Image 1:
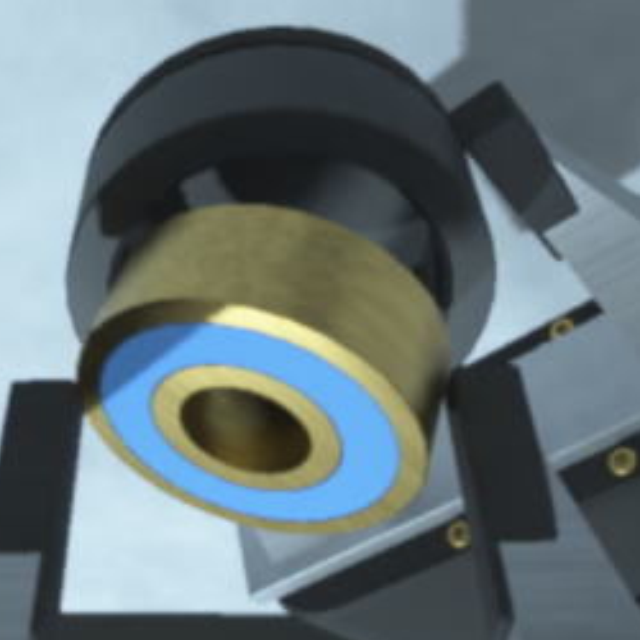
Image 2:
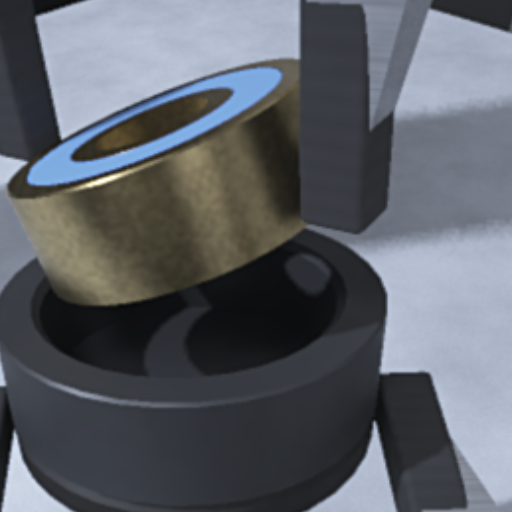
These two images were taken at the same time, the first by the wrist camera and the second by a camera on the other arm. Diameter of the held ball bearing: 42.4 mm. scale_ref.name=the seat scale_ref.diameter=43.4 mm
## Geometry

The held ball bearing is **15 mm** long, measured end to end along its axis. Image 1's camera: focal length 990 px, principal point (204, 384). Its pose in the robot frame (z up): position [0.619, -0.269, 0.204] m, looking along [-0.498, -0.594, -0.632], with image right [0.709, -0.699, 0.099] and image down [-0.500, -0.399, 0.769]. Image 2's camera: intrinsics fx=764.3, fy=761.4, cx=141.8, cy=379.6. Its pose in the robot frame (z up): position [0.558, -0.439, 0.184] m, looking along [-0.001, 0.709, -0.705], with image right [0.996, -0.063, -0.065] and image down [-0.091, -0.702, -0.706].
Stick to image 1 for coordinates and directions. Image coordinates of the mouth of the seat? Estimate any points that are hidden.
(278, 303)
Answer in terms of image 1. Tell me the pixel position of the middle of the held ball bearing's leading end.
(278, 338)
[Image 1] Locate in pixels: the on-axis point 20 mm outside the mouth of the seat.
(283, 409)
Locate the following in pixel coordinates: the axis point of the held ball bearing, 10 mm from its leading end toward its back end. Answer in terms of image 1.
(256, 398)
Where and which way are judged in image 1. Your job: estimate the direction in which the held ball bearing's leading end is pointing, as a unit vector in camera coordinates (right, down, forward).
[0.30, -0.75, 0.59]
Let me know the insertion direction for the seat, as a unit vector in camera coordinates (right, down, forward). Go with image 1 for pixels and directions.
[0.03, -0.69, 0.73]
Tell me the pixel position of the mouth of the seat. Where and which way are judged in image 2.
(185, 289)
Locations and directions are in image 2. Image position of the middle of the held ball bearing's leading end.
(189, 226)
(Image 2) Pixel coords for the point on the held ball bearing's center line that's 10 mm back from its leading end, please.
(164, 160)
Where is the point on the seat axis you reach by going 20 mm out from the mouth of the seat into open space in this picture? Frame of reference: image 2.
(179, 155)
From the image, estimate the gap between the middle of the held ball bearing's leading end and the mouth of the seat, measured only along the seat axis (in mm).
9 mm
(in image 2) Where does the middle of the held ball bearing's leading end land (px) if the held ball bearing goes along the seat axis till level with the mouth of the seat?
(191, 284)
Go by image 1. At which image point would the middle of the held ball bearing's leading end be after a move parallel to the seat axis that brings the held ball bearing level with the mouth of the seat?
(276, 292)
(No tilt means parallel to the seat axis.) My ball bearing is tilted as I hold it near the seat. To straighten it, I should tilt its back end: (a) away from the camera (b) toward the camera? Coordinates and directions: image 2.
b
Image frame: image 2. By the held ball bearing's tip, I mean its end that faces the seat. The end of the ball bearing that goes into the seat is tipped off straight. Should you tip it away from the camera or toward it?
away
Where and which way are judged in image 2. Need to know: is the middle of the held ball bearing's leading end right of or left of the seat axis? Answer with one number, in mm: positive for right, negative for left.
1
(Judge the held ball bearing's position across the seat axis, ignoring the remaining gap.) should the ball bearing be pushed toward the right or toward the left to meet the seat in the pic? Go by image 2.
toward the left
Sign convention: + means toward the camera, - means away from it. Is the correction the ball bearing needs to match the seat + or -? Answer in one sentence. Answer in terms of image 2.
The correction is +.
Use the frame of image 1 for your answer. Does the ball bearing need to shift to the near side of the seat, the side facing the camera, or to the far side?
far
